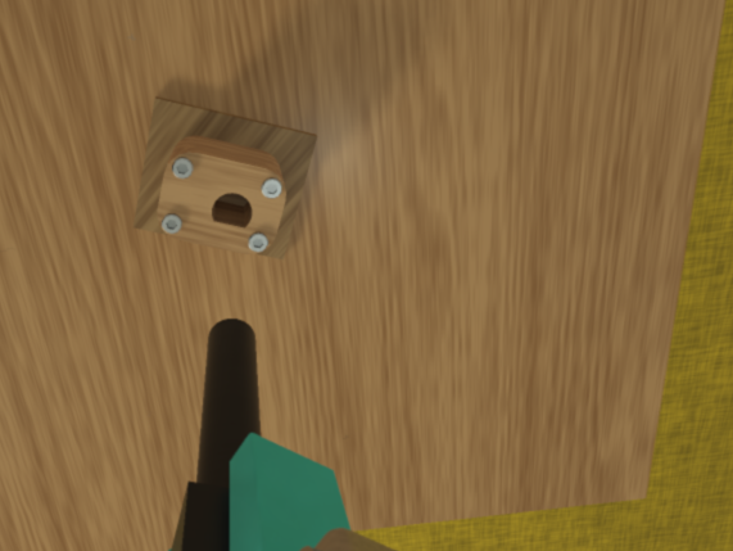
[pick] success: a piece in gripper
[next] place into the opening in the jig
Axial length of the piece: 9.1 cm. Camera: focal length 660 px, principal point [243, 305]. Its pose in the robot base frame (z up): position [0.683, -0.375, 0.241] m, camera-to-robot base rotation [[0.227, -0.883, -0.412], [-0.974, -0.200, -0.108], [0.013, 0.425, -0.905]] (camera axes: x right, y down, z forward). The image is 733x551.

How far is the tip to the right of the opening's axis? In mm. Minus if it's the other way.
0.2

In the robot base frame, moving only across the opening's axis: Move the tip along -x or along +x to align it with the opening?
+x

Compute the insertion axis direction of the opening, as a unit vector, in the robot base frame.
[0.00, 0.00, -1.00]

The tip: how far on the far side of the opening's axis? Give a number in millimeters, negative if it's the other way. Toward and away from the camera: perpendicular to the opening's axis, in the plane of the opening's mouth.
12.5

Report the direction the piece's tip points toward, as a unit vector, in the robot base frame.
[0.00, 0.00, -1.00]

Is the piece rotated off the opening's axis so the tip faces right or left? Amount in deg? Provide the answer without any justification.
right, 0.2 degrees

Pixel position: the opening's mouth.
[231, 212]

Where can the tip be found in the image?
[231, 339]

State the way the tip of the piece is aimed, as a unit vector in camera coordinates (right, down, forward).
[-0.01, -0.43, 0.90]

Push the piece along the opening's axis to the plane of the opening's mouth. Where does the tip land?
[232, 248]

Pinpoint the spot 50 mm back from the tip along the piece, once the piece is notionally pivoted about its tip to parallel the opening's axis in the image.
[231, 471]

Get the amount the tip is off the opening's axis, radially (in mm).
12.5 mm
